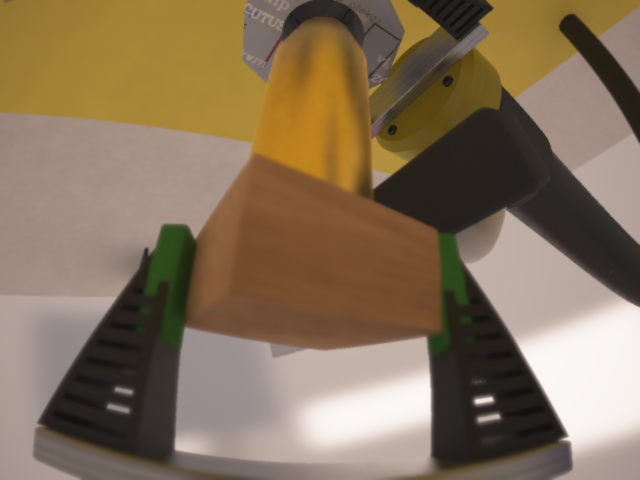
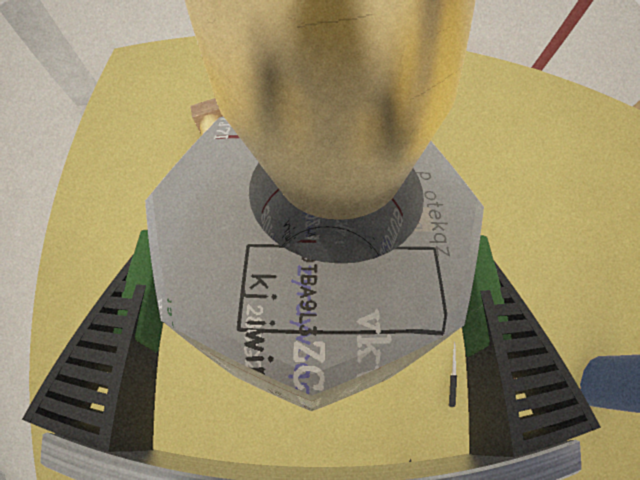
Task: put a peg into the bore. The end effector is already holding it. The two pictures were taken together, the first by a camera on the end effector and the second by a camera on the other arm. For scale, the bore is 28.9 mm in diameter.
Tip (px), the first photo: (322, 40)
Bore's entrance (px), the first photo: (322, 35)
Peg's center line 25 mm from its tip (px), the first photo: (318, 82)
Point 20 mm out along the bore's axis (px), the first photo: (322, 62)
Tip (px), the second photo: (339, 168)
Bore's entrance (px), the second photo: (337, 184)
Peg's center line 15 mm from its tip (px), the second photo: (336, 85)
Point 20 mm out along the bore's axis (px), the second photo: (347, 77)
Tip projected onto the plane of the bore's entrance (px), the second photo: (337, 184)
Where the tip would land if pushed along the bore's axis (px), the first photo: (323, 35)

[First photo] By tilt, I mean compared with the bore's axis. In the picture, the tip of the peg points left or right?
right

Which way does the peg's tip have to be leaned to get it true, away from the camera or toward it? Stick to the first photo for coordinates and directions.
Away

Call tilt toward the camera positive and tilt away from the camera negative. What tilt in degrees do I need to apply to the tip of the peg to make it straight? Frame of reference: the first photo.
-5°
